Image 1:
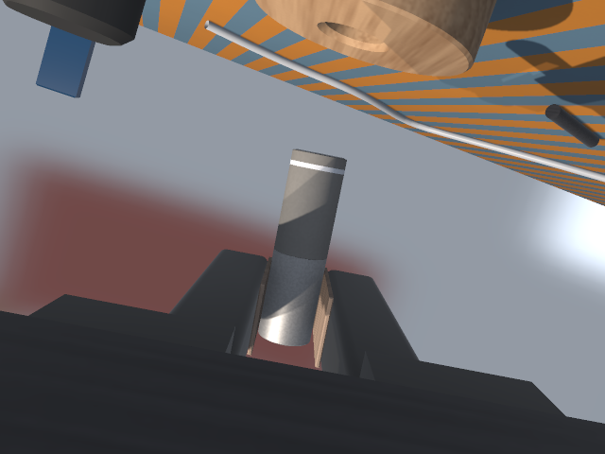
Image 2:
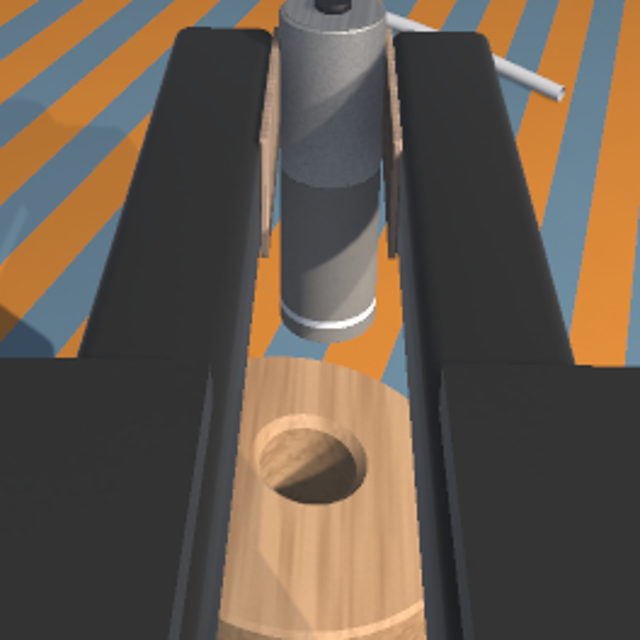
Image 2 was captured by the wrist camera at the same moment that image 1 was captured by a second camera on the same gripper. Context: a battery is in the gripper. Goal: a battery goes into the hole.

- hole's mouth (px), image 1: (352, 37)
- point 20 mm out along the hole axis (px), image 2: (328, 361)
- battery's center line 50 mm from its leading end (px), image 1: (283, 336)
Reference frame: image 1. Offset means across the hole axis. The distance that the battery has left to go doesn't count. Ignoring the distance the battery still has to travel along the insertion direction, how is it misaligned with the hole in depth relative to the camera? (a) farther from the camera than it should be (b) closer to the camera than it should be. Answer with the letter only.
b
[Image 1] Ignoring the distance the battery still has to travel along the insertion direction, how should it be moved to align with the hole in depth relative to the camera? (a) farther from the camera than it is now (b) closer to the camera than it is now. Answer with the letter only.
a
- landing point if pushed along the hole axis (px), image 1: (359, 38)
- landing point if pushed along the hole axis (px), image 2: (299, 462)
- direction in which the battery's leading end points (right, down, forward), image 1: [0.19, -0.97, -0.13]
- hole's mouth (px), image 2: (309, 457)
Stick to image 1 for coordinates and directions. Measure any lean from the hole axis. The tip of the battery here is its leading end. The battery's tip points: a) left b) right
a
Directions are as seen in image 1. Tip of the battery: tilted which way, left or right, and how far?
8° to the left
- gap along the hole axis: 30.2 mm
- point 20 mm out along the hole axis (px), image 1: (326, 113)
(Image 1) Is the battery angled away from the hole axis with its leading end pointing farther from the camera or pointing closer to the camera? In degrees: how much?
closer, 1°
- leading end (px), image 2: (327, 313)
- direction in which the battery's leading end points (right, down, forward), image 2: [-0.02, 0.91, 0.41]
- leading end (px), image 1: (320, 153)
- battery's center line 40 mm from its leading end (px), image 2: (331, 75)
